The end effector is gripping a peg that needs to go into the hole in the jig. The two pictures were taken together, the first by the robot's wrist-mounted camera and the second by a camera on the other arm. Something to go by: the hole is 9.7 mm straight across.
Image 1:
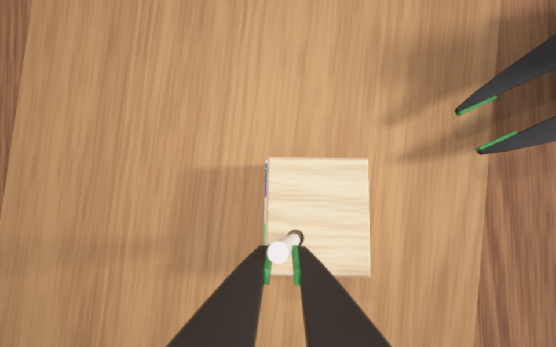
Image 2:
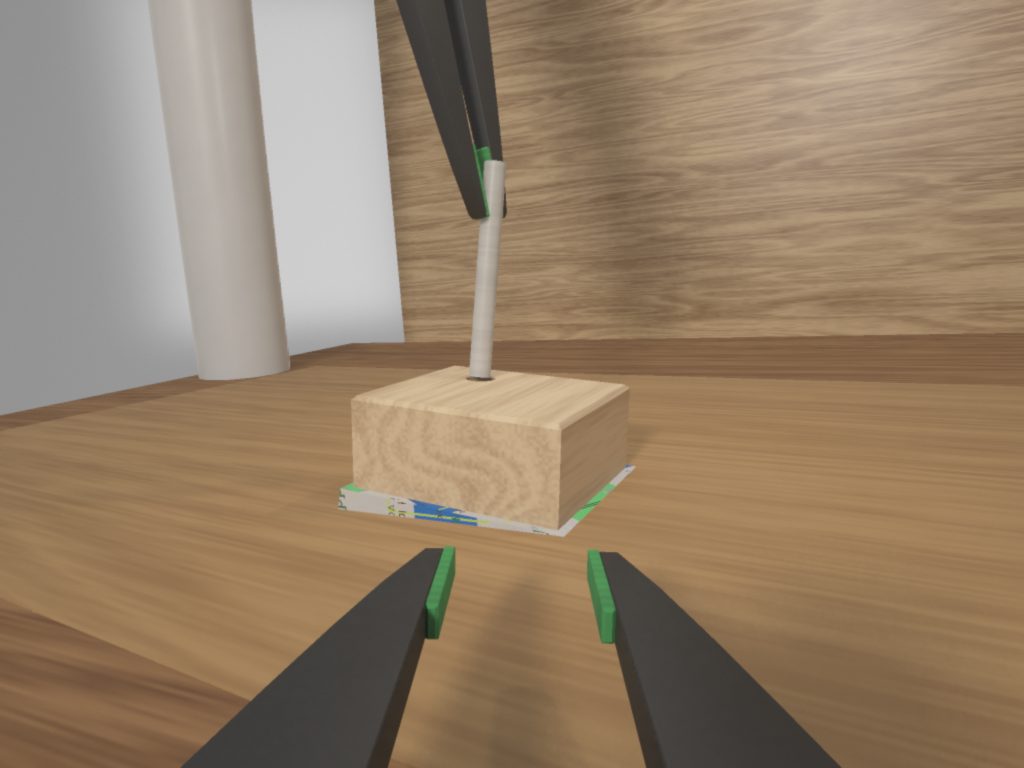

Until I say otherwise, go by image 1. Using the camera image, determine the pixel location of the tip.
[293, 239]
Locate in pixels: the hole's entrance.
[295, 238]
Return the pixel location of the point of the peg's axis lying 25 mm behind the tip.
[289, 243]
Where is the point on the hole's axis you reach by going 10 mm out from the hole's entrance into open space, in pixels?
[296, 239]
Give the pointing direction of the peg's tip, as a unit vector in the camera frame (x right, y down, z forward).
[0.12, 0.15, 0.98]
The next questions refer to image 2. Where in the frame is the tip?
[479, 375]
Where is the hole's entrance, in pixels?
[480, 378]
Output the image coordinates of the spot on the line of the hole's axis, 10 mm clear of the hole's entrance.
[480, 349]
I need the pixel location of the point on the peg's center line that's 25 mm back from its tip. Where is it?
[485, 302]
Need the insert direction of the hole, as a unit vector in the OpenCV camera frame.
[-0.02, 0.98, 0.21]
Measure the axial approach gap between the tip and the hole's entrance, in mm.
0.5
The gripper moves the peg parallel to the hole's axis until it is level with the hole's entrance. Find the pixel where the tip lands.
[479, 377]
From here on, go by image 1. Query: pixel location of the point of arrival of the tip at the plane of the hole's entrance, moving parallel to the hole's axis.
[293, 239]
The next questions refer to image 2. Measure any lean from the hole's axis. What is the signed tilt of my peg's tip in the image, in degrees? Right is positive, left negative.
-4°
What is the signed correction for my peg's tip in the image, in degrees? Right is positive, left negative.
4°
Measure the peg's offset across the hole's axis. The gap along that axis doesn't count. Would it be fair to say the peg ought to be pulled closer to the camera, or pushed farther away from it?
pulled
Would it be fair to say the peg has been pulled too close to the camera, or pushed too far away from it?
pushed
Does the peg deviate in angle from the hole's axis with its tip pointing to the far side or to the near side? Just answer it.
Near side
